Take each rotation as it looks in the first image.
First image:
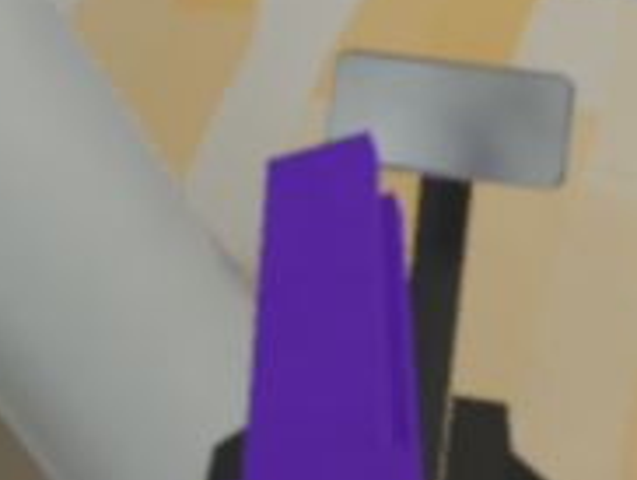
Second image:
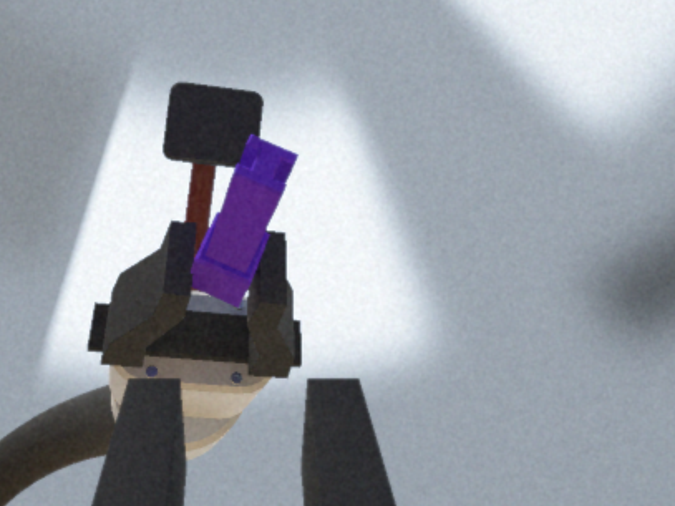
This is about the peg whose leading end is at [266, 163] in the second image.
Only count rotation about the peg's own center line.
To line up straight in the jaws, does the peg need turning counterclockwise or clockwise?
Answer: Clockwise
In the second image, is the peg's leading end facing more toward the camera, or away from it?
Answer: Toward
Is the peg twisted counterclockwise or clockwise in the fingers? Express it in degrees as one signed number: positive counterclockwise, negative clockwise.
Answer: 19
